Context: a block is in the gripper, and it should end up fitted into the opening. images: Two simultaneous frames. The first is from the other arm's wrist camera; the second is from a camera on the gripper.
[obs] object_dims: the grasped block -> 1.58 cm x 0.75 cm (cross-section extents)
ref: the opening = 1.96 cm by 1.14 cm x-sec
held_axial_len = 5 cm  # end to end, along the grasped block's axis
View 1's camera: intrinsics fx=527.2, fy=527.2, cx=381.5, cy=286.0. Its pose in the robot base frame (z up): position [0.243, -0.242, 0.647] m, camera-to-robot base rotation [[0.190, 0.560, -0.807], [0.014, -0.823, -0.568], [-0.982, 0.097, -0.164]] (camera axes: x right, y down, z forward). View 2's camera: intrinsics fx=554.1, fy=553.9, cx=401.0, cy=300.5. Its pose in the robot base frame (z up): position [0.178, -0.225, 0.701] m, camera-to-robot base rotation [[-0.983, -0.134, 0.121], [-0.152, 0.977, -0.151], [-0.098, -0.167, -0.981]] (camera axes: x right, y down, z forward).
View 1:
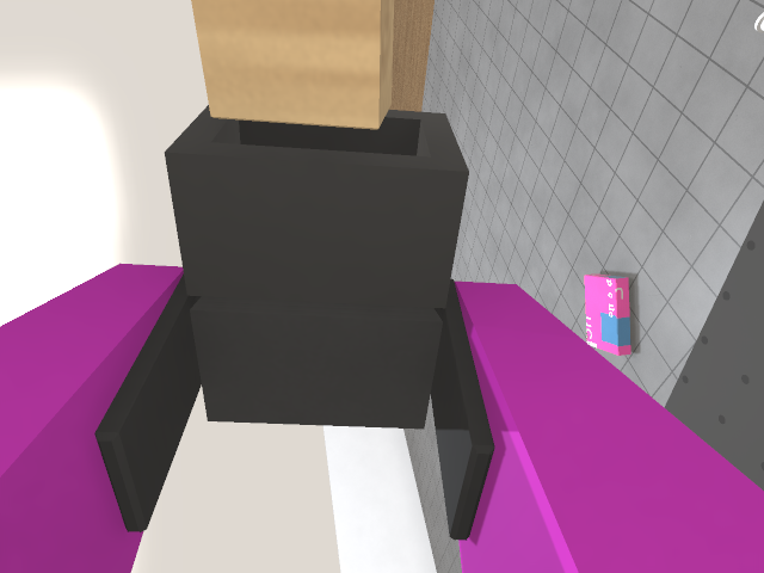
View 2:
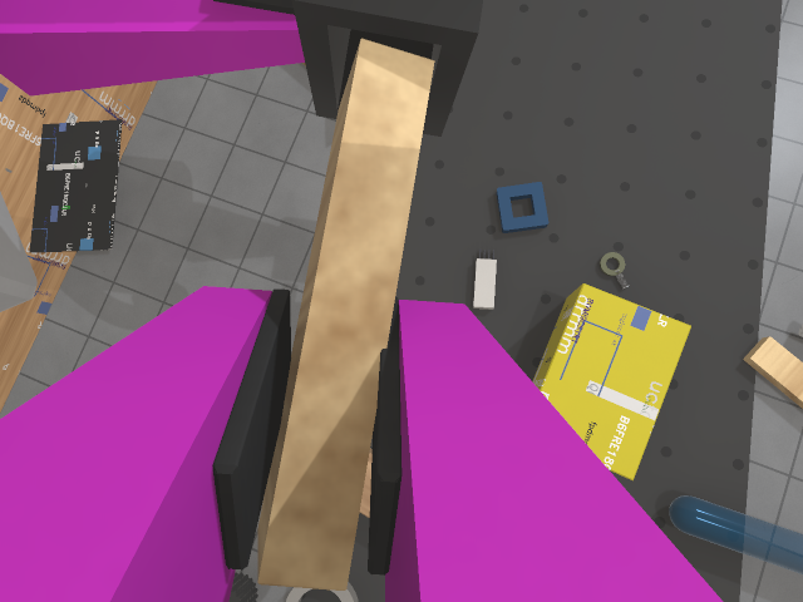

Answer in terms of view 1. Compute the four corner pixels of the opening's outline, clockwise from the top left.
(237,106), (420,119), (430,156), (210,142)

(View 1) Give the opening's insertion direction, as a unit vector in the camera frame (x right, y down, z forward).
[-0.07, 0.83, 0.56]

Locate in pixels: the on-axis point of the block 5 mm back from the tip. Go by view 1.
(301,57)

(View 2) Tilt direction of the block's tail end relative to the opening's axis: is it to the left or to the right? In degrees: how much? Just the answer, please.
left, 1°

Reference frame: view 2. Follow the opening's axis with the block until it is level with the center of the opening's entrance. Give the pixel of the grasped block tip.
(383,73)

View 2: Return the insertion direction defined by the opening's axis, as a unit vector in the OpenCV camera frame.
[0.15, -0.99, 0.09]

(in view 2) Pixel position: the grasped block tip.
(381,86)

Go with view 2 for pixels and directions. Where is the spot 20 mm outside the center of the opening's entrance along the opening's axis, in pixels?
(355,251)

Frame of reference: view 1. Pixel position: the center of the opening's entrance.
(326,129)

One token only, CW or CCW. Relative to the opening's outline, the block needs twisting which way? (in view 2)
CCW

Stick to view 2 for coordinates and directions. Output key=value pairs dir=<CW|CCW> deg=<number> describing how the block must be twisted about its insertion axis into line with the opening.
dir=CCW deg=10

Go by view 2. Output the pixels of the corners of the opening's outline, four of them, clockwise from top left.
(327,24), (441,45), (421,124), (337,110)

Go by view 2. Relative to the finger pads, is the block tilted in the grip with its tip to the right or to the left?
right

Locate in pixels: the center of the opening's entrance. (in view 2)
(381,82)

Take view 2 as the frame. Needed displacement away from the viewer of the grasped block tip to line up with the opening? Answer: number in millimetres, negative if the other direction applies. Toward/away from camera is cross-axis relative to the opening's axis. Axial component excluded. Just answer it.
+2

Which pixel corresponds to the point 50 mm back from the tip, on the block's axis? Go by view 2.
(297,553)

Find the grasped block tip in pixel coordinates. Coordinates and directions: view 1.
(304,112)

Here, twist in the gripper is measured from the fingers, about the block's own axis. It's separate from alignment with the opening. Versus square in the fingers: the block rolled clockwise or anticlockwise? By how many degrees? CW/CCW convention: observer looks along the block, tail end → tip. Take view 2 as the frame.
clockwise, 10°

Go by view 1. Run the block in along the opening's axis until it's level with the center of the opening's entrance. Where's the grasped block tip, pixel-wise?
(305,127)

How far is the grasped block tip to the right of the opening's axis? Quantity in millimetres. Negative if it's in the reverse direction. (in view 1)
-2

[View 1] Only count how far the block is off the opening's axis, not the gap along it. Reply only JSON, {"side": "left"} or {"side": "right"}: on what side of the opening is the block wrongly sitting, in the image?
{"side": "left"}
